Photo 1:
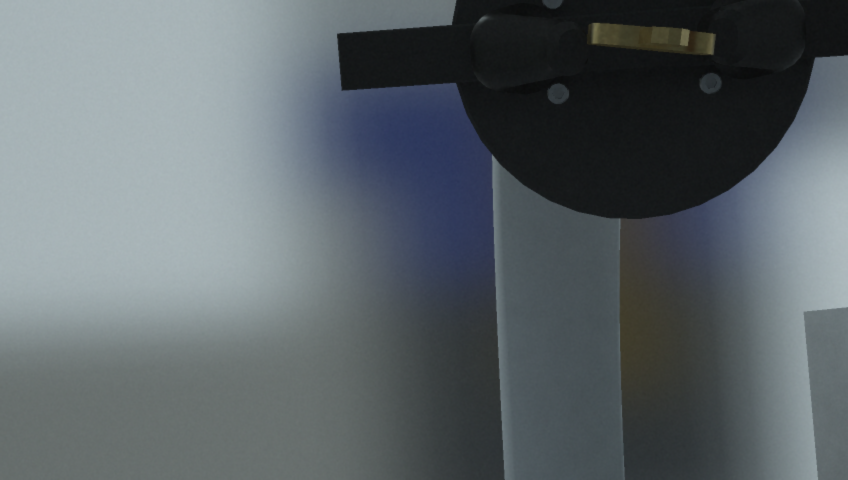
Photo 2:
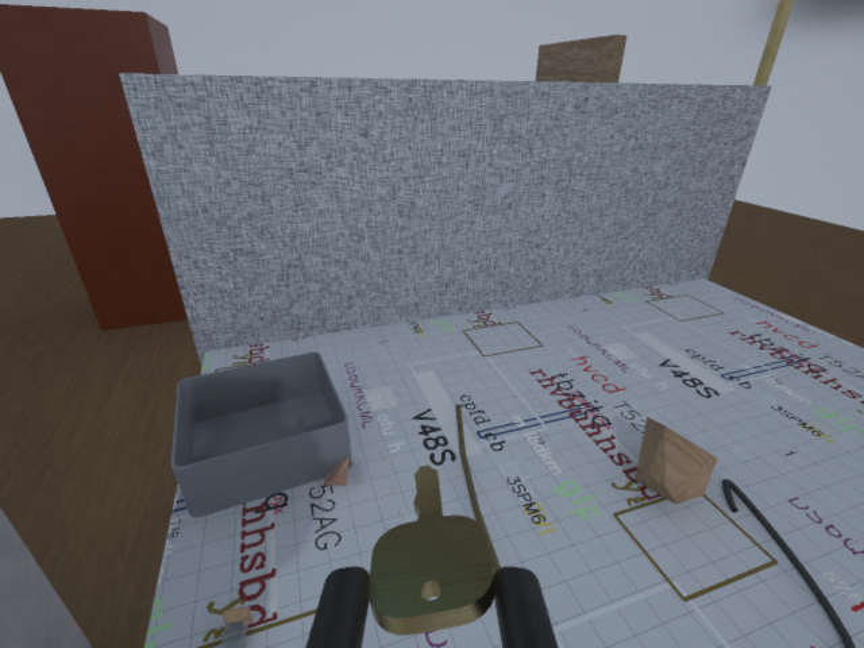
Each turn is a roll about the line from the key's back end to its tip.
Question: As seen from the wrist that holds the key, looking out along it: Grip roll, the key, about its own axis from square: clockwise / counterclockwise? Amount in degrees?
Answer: Counterclockwise, 9°
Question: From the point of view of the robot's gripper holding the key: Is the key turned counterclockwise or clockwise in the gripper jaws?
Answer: Counterclockwise
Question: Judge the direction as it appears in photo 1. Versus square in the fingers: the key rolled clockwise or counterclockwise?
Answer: Clockwise
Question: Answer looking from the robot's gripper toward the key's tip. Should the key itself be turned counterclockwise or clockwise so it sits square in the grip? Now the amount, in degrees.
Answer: Clockwise, 9°
